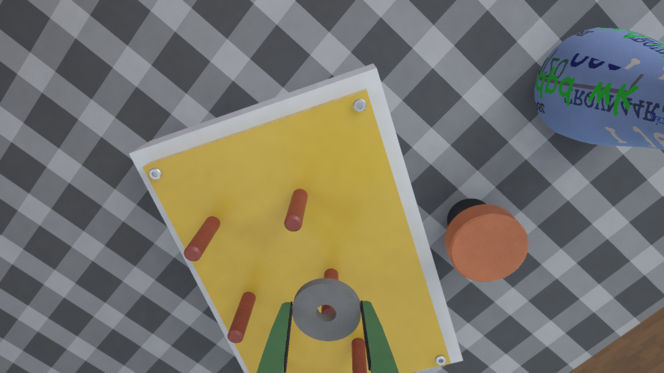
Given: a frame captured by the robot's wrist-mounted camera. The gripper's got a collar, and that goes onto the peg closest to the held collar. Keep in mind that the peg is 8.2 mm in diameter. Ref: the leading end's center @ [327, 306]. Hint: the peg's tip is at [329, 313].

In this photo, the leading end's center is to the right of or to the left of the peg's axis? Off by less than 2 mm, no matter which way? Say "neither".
neither
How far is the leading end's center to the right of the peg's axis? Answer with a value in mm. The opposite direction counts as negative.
-1.2
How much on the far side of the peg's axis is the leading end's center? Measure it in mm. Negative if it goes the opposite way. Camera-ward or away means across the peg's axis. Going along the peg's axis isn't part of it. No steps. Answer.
-11.6
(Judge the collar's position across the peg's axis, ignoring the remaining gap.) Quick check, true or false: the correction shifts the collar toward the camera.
False
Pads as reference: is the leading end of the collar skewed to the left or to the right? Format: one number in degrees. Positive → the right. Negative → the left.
5
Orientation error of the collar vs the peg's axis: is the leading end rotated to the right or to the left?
right
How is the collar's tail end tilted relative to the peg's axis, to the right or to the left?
left
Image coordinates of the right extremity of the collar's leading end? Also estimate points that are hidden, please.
[360, 309]
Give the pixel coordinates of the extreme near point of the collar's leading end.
[328, 277]
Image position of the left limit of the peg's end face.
[323, 312]
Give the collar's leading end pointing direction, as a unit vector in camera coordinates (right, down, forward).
[0.07, -0.35, 0.93]
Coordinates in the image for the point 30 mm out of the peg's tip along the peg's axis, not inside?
[327, 358]
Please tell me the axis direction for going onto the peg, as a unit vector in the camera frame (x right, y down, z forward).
[0.03, -0.35, 0.94]
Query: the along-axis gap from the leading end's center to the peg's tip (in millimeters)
10.3
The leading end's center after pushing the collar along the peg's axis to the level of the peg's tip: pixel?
[327, 293]
